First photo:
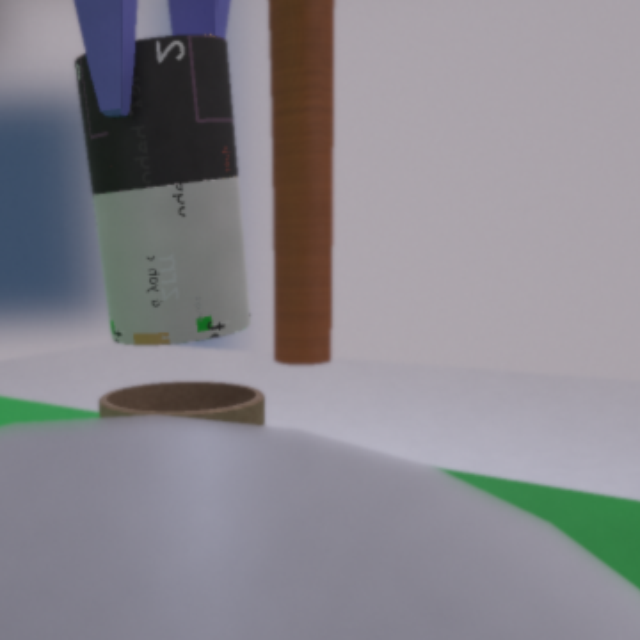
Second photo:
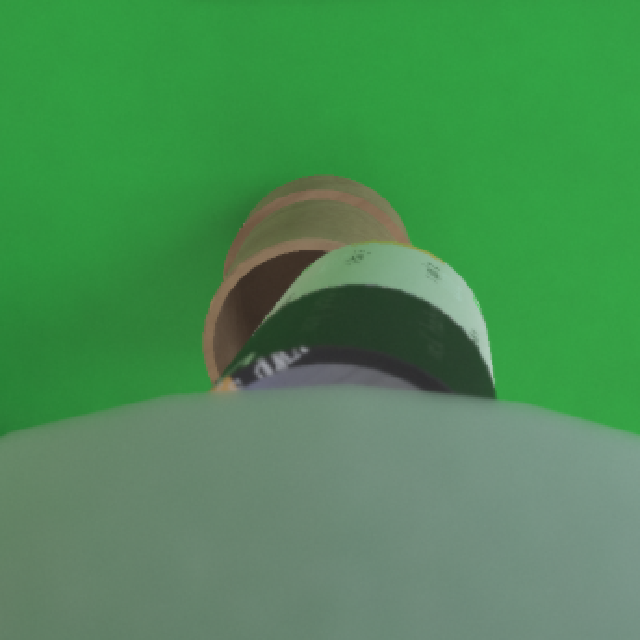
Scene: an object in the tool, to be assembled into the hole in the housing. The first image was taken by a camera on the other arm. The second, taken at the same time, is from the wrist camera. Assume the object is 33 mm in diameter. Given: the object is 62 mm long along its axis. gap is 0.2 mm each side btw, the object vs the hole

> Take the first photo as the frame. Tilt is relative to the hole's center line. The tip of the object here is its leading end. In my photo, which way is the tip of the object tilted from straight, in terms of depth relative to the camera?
Away from the camera
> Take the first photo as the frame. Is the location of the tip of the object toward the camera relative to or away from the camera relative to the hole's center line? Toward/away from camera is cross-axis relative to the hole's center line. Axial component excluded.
away
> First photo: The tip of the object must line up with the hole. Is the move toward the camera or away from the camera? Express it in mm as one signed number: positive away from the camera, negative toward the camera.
-12
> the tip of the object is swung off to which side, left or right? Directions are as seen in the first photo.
right
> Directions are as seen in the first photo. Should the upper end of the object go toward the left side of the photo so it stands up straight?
No
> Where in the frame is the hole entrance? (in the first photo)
(181, 395)
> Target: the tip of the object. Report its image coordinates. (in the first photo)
(181, 330)
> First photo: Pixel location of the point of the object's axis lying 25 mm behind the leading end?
(169, 222)
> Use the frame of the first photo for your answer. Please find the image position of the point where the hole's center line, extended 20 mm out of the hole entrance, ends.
(178, 305)
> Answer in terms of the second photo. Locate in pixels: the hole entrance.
(312, 347)
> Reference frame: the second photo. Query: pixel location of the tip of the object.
(380, 346)
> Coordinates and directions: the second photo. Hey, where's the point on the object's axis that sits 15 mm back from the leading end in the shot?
(372, 374)
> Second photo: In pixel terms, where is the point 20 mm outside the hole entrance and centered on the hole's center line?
(306, 389)
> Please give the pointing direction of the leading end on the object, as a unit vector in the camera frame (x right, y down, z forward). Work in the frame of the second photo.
[0.11, -0.29, 0.95]
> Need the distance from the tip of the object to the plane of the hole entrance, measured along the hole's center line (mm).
13
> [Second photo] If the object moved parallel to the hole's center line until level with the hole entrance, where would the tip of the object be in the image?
(378, 322)
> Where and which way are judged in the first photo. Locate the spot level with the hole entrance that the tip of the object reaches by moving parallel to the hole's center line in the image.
(182, 385)
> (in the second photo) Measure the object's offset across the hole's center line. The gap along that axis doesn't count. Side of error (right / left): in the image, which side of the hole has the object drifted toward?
Right
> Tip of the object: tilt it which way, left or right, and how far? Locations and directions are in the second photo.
6° to the left
